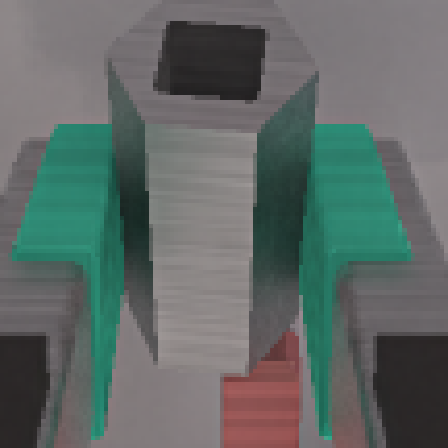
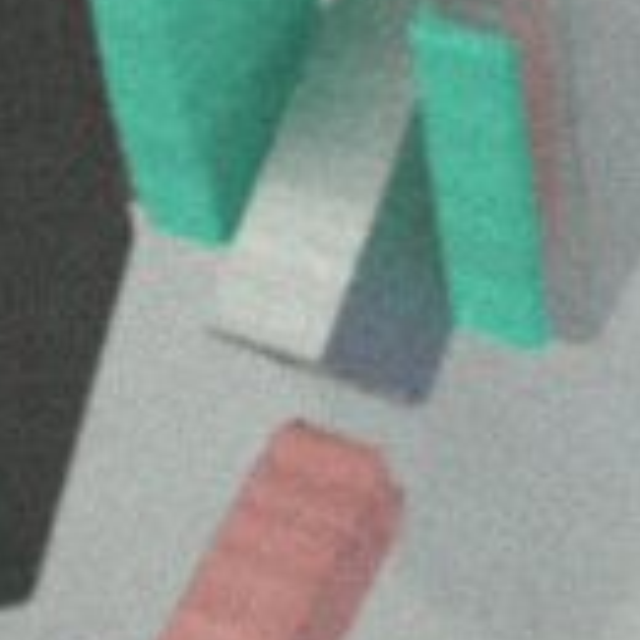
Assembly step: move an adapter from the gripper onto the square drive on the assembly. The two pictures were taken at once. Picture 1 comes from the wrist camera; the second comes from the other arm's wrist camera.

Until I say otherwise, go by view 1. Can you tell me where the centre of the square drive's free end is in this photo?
[260, 345]
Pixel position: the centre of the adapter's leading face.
[211, 310]
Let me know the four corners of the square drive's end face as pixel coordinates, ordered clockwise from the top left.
[228, 326], [291, 326], [294, 365], [229, 365]
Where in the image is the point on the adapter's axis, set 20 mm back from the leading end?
[211, 204]
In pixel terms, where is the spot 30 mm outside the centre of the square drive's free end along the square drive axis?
[266, 124]
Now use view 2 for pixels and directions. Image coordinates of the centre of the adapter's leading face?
[312, 370]
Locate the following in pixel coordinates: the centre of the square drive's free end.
[350, 453]
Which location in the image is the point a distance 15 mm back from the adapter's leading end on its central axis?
[380, 189]
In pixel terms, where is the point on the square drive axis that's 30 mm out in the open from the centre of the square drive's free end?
[514, 142]
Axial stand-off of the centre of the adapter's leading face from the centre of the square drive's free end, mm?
5.3 mm
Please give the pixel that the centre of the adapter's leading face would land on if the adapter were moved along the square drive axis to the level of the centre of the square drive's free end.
[280, 428]
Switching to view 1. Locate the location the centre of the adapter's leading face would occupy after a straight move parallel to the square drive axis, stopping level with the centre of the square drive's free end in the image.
[211, 346]
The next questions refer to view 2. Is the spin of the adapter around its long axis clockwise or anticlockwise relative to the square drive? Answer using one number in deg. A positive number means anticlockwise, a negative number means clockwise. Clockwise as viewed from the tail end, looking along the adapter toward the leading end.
-6
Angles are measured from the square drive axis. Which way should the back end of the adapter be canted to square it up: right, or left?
It should be canted right.
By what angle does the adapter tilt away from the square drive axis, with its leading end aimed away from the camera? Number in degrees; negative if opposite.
19
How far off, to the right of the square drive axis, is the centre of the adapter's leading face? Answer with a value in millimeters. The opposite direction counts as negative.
-5.6
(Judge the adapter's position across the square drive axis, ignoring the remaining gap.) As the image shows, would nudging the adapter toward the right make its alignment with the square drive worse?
No
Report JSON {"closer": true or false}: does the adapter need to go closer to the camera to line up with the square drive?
{"closer": true}
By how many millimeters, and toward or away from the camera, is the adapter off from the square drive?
2.2 mm away from the camera.
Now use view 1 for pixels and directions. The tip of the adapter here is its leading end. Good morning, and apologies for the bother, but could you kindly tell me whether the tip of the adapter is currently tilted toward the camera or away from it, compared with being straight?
Away
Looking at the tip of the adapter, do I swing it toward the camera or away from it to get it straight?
Toward
